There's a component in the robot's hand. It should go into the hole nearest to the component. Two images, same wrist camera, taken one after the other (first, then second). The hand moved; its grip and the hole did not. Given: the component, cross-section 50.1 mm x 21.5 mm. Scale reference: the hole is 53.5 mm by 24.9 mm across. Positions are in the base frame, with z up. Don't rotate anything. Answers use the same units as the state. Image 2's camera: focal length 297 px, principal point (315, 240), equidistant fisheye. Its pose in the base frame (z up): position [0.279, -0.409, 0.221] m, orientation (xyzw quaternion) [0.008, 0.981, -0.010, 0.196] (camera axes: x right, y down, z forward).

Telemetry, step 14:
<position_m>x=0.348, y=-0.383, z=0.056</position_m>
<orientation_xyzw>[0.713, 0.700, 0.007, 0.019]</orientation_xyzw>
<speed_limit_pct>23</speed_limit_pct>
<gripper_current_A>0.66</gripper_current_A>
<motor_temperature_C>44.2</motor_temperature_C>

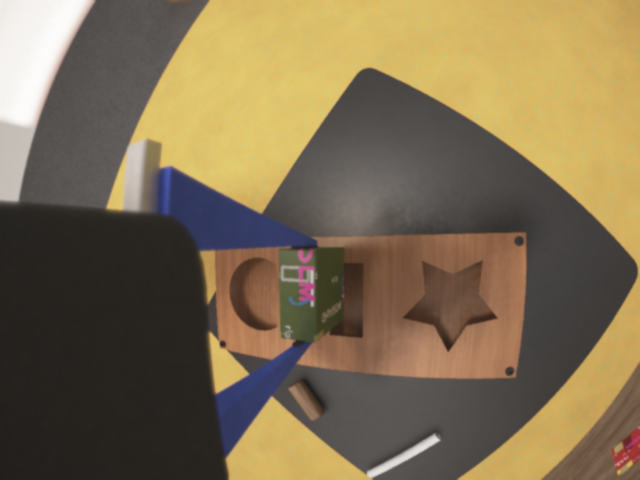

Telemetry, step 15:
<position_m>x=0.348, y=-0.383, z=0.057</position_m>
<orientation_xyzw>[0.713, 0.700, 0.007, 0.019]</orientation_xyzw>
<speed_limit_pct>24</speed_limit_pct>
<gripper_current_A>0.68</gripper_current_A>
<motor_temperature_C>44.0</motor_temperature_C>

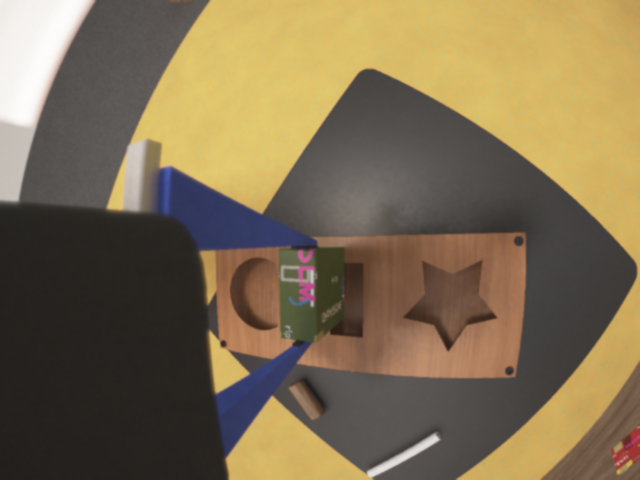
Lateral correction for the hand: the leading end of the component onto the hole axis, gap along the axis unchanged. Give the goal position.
x=0.336, y=-0.370, z=0.057

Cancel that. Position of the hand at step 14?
x=0.348, y=-0.383, z=0.056
